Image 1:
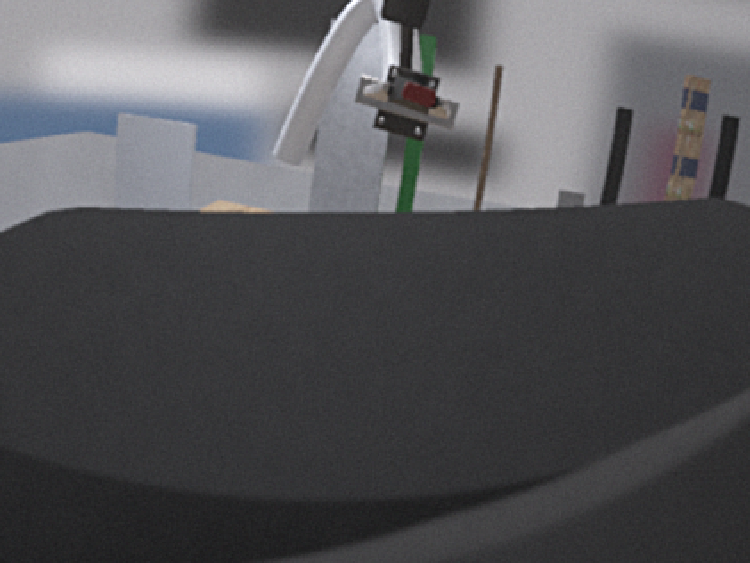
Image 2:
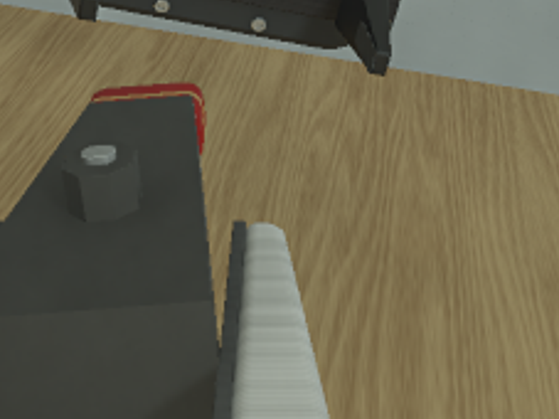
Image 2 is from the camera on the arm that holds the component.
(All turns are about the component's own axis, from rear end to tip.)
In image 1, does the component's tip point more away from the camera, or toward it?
Toward
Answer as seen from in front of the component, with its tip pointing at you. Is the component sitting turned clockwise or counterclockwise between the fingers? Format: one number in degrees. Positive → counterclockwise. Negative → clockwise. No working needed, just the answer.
-4
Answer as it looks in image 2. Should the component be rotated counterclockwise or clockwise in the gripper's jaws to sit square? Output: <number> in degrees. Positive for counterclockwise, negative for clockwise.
-4
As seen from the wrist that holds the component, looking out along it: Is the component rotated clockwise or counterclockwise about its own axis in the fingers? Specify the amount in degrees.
Counterclockwise, 4°
